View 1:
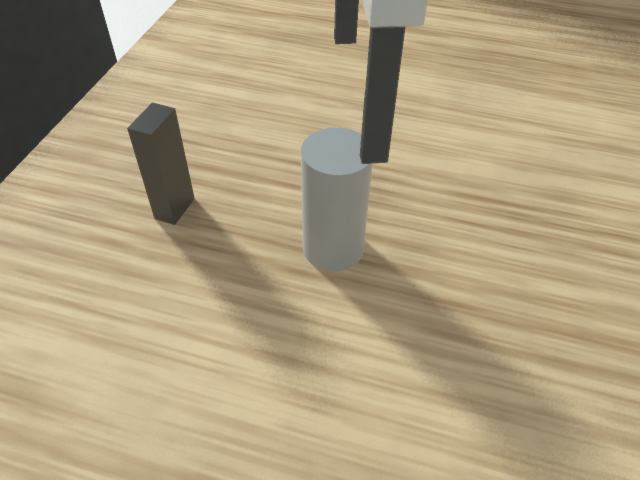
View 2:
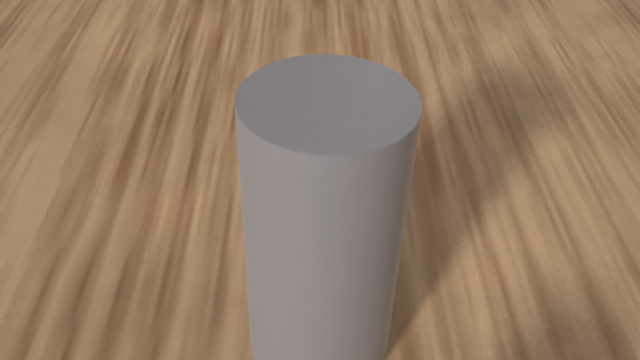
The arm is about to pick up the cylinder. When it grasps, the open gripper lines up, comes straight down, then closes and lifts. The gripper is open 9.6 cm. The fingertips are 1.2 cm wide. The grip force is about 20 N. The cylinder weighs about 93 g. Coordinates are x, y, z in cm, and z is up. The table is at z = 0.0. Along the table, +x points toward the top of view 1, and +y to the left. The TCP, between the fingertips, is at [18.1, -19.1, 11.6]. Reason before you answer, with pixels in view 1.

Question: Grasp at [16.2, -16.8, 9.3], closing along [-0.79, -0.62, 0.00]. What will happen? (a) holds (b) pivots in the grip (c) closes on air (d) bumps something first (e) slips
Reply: Open fingertips: [260, 107] and [373, 204]
Their height above the table: 9.3 cm
Way in: clear.
Between the pads: nothing. They close 1.0 cm short of it.
Answer: c
